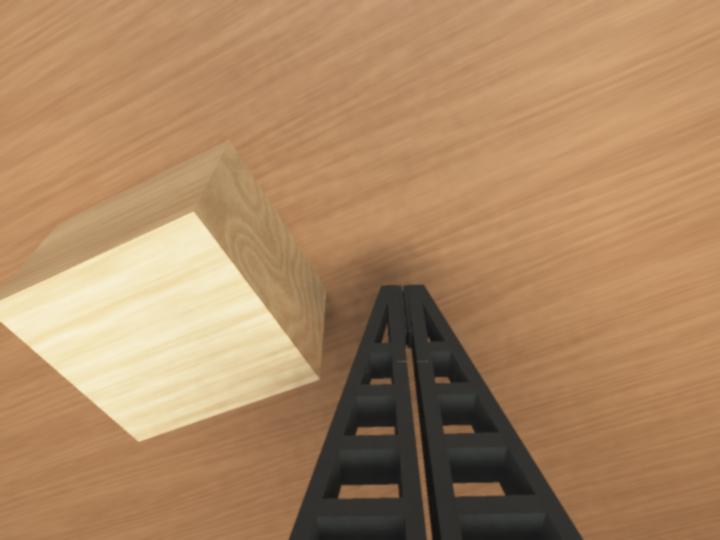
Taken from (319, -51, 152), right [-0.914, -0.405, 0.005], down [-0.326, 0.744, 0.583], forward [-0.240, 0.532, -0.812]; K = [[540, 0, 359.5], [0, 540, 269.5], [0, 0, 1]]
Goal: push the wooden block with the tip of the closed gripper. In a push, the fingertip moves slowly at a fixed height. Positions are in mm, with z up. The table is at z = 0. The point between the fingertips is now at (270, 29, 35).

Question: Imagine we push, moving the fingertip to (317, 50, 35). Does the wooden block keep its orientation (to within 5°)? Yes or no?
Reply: No

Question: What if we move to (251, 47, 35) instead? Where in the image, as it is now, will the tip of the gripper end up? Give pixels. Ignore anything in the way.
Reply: (431, 358)

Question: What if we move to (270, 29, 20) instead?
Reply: (398, 263)
